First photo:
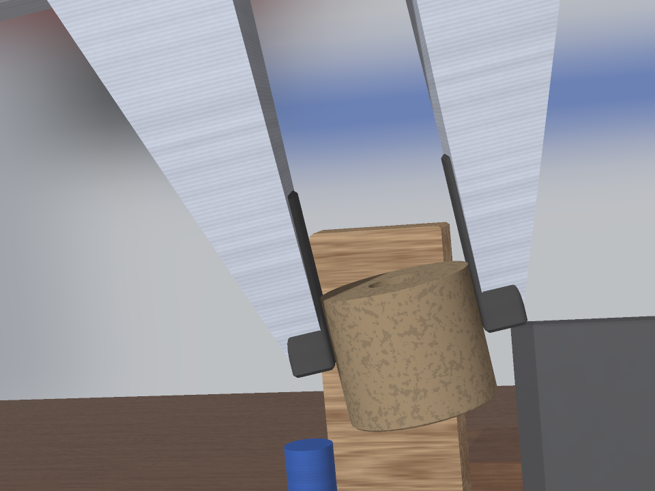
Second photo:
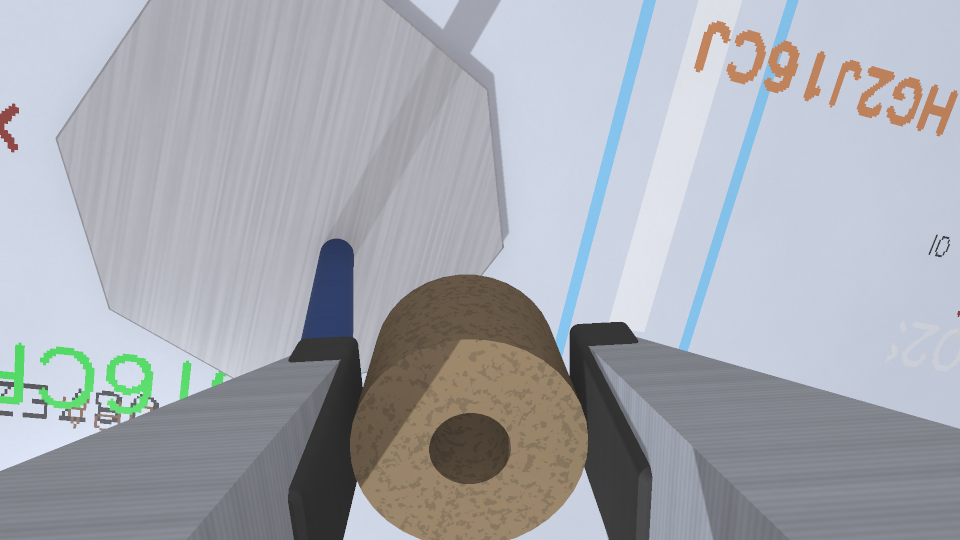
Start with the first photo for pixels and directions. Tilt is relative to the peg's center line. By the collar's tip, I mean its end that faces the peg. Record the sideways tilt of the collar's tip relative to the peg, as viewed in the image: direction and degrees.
Right, 9°
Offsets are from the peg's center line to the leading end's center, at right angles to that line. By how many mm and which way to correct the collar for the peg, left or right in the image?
18 mm left
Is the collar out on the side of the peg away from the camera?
Yes
